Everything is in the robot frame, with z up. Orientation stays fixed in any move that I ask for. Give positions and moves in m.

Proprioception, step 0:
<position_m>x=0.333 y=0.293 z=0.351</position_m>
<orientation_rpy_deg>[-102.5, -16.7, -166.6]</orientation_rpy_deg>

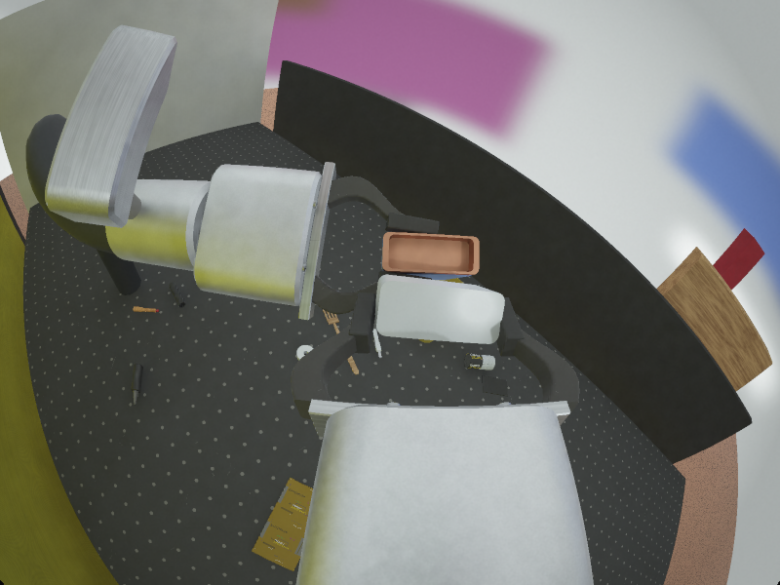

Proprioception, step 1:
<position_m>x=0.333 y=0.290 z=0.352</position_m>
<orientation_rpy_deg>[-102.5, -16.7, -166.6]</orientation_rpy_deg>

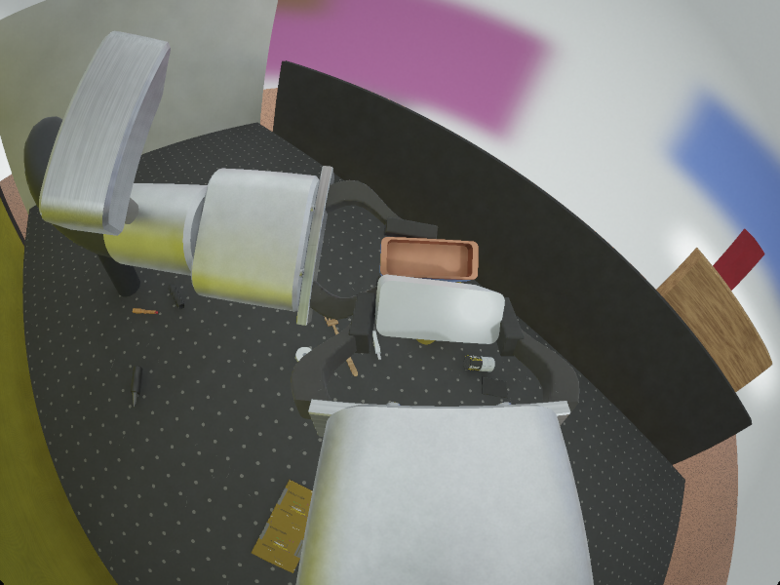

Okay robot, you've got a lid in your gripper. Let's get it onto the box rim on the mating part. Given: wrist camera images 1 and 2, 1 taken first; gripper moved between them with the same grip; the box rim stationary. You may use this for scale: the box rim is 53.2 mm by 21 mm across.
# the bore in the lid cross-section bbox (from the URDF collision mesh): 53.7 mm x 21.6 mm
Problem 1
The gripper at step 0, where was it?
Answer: x=0.333 y=0.293 z=0.351
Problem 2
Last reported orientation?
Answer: [-102.5, -16.7, -166.6]
